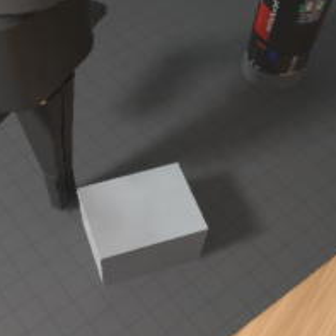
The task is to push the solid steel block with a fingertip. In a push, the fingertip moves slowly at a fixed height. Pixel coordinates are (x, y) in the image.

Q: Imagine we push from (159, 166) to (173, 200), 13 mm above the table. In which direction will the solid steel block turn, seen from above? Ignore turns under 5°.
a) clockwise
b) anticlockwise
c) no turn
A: a
